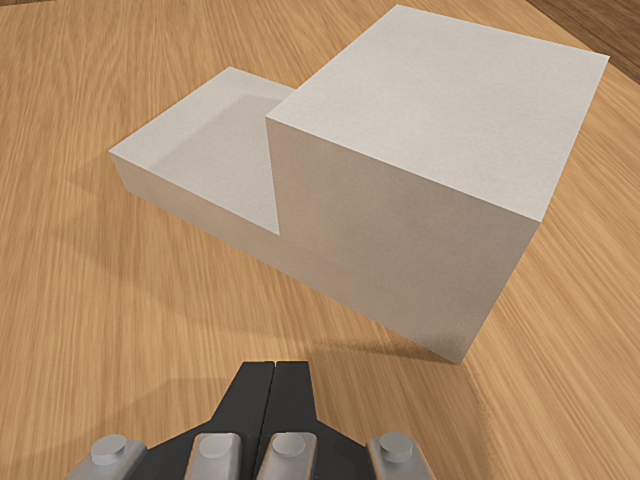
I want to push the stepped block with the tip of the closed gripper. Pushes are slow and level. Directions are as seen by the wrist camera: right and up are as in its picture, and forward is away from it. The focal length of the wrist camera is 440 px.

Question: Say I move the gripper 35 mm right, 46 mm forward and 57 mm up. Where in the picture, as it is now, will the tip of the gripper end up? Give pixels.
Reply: (401, 168)

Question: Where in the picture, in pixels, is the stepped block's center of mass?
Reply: (368, 170)

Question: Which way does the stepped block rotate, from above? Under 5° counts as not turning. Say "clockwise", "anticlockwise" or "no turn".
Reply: anticlockwise
